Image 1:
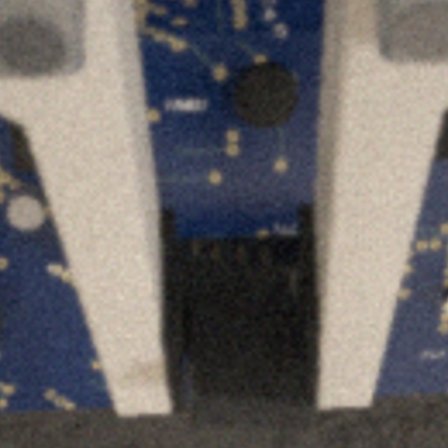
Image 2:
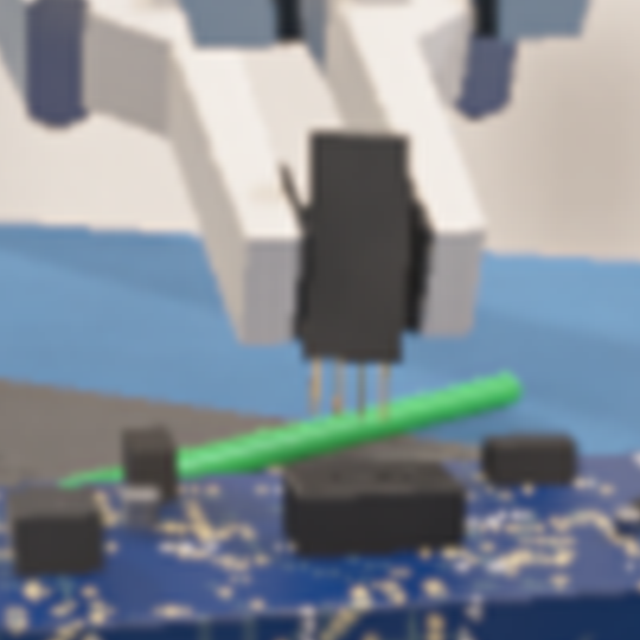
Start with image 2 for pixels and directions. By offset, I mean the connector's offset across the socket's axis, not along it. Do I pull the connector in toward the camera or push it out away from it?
Pull it in toward the camera, 10 mm.

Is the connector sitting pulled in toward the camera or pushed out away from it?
Pushed out away from the camera, 10 mm.

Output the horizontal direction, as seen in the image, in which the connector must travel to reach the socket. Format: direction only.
right

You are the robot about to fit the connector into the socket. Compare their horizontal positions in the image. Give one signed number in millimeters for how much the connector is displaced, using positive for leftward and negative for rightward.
+3 mm

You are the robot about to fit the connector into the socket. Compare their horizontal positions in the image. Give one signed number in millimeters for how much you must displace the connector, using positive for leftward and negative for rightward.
-3 mm

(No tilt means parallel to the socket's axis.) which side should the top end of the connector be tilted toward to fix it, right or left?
left

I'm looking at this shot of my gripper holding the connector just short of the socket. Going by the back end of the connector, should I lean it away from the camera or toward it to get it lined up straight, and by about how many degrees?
Toward the camera, 2°
